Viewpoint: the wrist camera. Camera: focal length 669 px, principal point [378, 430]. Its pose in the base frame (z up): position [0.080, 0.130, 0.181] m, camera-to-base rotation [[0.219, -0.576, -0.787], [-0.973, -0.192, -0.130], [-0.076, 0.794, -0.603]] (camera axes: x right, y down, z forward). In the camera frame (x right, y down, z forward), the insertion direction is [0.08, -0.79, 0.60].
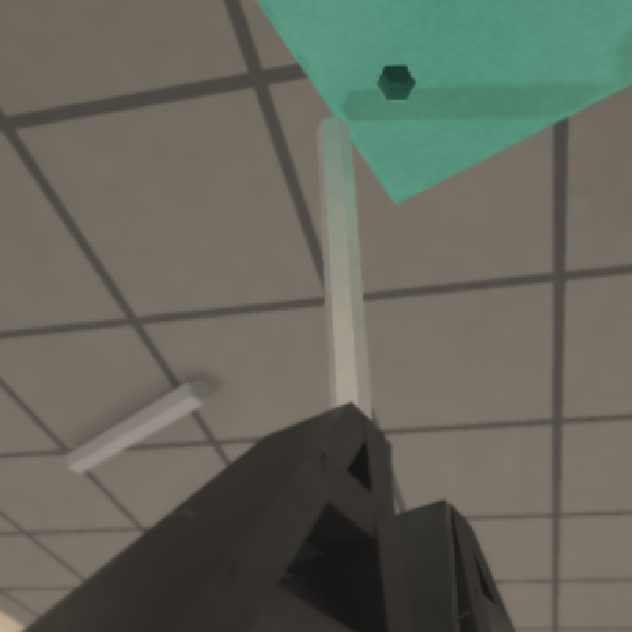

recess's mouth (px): [395, 83]
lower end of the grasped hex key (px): [333, 127]
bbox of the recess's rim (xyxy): [377, 65, 414, 101]
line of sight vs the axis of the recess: 25.6 deg
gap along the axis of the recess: 3.0 mm
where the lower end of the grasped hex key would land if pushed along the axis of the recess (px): [336, 114]
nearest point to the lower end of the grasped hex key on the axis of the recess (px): [394, 97]

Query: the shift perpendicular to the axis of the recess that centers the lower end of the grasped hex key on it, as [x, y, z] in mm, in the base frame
[5.0, -5.8, 0.0]

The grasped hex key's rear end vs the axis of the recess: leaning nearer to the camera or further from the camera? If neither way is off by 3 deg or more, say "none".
further

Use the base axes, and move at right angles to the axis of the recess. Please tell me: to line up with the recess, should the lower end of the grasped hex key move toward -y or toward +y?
-y

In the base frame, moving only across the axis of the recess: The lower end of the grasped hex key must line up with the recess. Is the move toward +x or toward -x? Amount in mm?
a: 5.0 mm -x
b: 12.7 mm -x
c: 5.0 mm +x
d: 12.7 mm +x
c

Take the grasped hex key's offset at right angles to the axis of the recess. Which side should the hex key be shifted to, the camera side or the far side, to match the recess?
The camera side, 4.8 mm.

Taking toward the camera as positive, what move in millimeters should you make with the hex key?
4.8 mm

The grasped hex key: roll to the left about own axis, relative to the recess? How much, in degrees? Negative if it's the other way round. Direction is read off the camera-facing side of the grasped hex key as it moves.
+6.4

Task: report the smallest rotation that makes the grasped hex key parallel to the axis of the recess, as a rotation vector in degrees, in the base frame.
[-12, 14, 0]

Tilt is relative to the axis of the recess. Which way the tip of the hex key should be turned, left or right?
It should be turned to the right.

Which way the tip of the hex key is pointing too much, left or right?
It points too much to the left.

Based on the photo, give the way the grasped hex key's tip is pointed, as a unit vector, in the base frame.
[0.24, 0.20, -0.95]
